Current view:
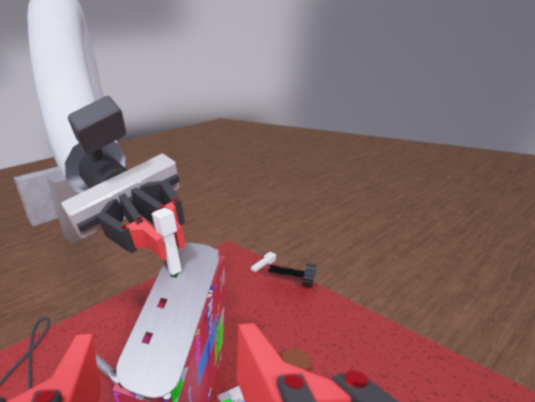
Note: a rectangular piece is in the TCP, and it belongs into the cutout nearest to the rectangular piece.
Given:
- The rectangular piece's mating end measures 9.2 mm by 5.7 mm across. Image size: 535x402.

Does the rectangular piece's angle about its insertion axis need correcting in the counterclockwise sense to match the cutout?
Yes.
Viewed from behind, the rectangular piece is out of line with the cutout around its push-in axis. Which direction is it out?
Clockwise
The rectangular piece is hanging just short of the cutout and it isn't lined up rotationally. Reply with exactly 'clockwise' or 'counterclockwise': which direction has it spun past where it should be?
clockwise
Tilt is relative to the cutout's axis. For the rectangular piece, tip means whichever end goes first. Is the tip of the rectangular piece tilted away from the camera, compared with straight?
No
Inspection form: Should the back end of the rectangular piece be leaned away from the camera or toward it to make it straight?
The back end should be leaned 16° toward the camera.
